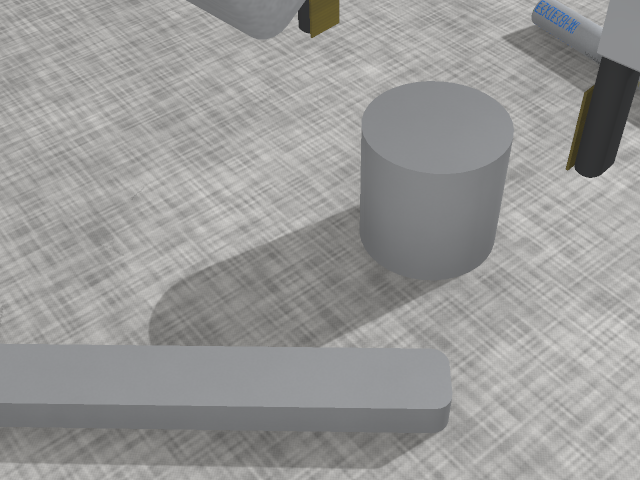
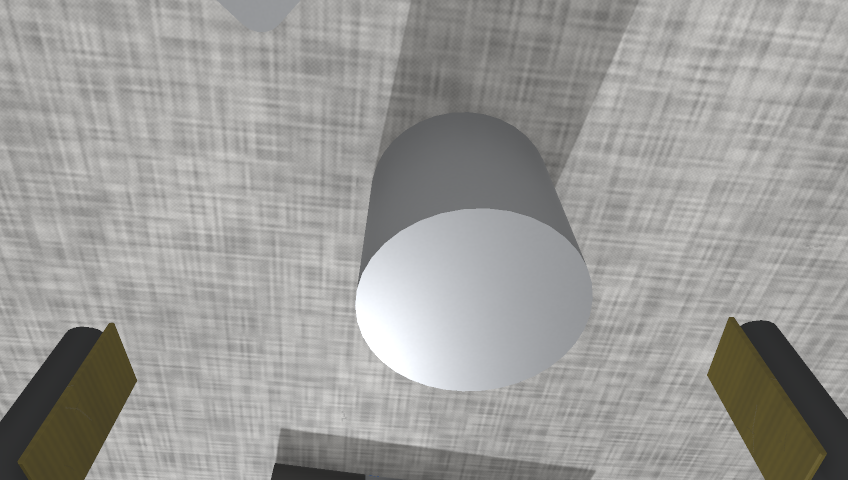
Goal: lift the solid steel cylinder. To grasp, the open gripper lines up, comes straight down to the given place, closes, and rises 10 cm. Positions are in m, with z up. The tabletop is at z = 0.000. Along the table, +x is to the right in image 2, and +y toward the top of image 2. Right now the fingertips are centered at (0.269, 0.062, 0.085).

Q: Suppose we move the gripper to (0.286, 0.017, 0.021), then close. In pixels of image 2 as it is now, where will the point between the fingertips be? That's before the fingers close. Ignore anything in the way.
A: (478, 308)

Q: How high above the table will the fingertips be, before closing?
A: 0.021 m

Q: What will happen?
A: It slips out as the fingers close.
